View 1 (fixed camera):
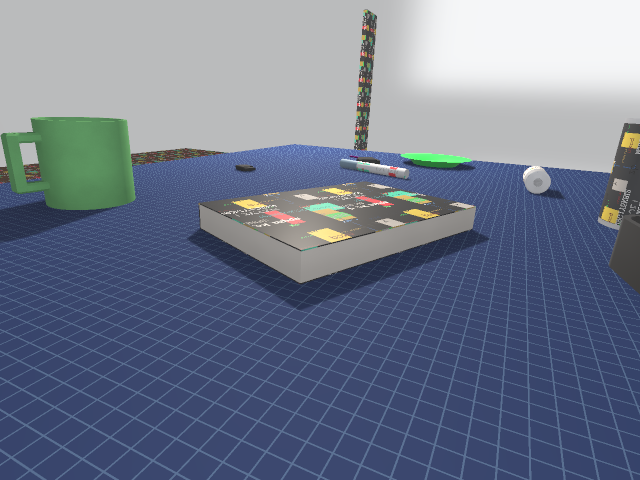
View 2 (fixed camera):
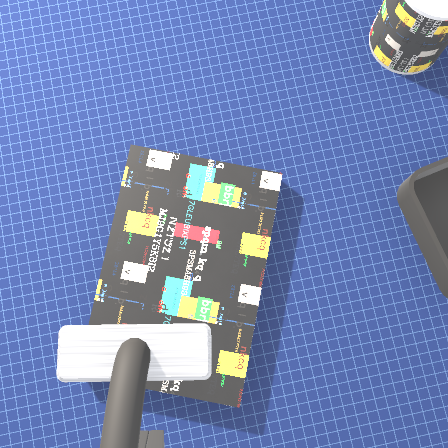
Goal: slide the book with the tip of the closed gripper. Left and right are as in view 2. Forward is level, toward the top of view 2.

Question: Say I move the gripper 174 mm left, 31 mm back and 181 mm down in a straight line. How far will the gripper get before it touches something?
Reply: About 236 mm
